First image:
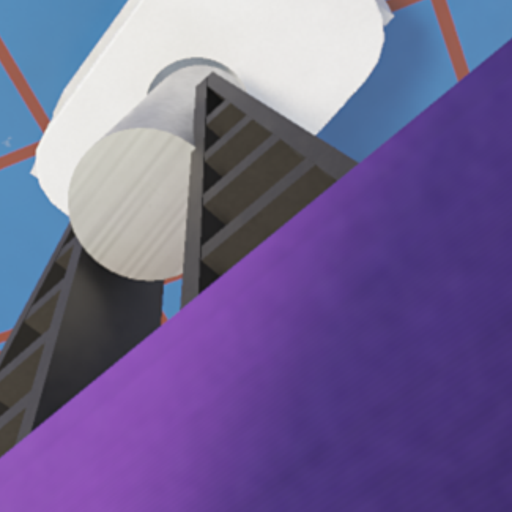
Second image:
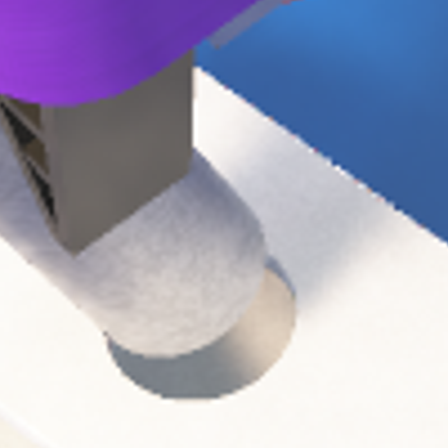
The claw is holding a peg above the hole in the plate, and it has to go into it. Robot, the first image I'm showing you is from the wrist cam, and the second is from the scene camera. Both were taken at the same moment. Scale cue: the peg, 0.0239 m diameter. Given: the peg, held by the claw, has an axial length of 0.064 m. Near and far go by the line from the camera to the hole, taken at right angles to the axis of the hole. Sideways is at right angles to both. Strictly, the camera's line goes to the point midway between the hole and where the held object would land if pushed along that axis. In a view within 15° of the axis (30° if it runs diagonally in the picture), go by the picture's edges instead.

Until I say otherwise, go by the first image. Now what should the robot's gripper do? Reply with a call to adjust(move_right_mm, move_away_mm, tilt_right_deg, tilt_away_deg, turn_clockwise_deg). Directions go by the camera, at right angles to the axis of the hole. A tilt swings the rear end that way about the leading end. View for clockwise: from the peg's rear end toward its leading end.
adjust(-1.2, 1.5, 7, 13, 0)
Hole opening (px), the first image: (197, 105)
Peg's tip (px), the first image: (201, 117)
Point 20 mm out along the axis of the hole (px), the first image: (193, 144)
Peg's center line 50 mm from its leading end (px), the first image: (162, 179)
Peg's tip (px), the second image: (176, 268)
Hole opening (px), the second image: (200, 316)
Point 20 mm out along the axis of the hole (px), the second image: (172, 234)
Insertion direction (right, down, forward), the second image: [0.01, 0.46, 0.89]
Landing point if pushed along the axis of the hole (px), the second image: (190, 307)
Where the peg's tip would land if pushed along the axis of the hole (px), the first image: (202, 100)
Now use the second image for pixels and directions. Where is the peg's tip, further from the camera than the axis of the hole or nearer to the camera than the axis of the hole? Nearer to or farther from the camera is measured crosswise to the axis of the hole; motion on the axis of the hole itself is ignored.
Further
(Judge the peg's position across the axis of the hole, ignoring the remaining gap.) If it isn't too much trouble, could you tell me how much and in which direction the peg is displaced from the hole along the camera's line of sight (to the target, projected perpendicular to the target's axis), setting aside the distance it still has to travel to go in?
1.7 mm away from the camera
